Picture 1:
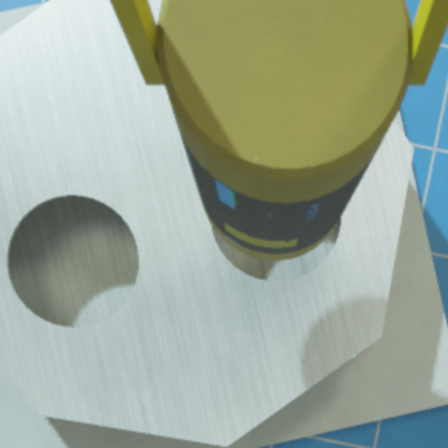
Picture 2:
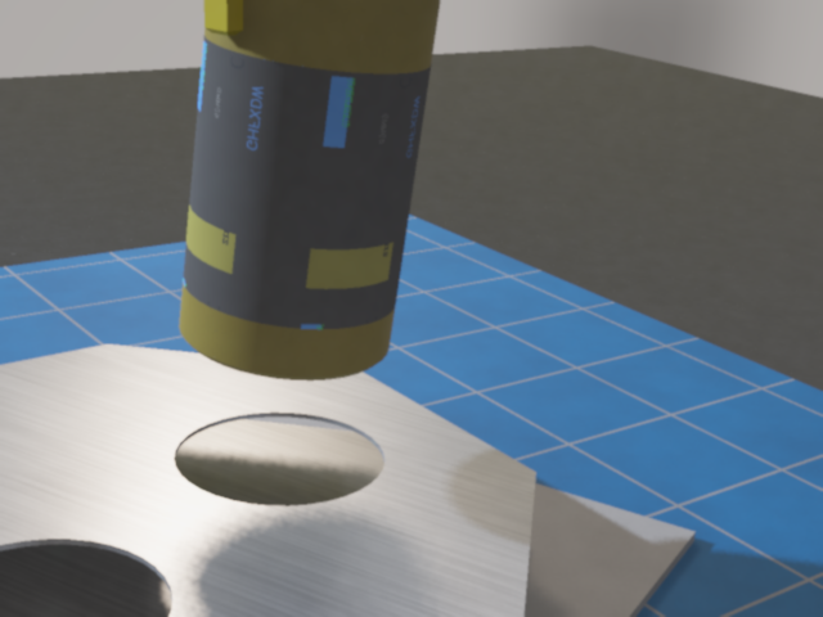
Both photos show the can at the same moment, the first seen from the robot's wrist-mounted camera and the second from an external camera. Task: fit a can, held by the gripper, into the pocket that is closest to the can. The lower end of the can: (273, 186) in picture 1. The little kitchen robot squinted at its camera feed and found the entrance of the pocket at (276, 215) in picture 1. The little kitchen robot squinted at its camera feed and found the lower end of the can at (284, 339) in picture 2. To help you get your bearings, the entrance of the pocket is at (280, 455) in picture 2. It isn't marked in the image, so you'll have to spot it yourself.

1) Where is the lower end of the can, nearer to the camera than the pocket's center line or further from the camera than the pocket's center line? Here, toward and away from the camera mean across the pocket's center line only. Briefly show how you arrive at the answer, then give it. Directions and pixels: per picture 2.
Picture 2: lower end at (284, 339), pocket at (280, 455)
Picture 1: lower end at (273, 186), pocket at (276, 215)
Let g be the gap along the axis, d the offset away from picture 2's camera, and s the offset to the right in picture 2
s ≈ 0.4 mm
In picture 2 it looks 36.0 mm out along the axis: 0.9 g + 0.44 d = 36.0
In picture 1 it looks -0.6 mm across the axis (right is positive): 0.71 d + 0.71 s = -0.6
Solving: g = 40.6 mm, d = -1.2 mm
Answer: nearer

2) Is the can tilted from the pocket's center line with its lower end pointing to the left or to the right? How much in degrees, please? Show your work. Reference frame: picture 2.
Lower end at (284, 339)
50 mm back along its center line: (302, 185)
If it were straight, that would be at (288, 183)
The difference has a component of 13.9 px to the right
At about 3.37 px/mm, that's 13.9 / 3.37 = 4.1 mm
Its upper end leans asin(4.1 / 50) = 5° that way, so its lower end points to the left
Answer: 5 degrees left

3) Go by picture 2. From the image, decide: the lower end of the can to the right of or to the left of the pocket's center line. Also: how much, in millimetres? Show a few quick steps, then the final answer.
Lower end at (284, 339), pocket at (280, 455)
Gap along the axis ≈ 40.7 mm
Pushed straight in, it lands at (281, 457)
Its miss has a component of 1.2 px to the right
Scale that way ≈ 3.12 px/mm
Offset = 1.2 / 3.12 = 0.4 mm
Answer: 0.4 mm right
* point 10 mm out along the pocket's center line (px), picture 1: (275, 208)
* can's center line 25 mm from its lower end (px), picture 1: (275, 167)
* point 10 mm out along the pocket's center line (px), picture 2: (281, 427)
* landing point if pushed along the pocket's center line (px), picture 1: (275, 217)
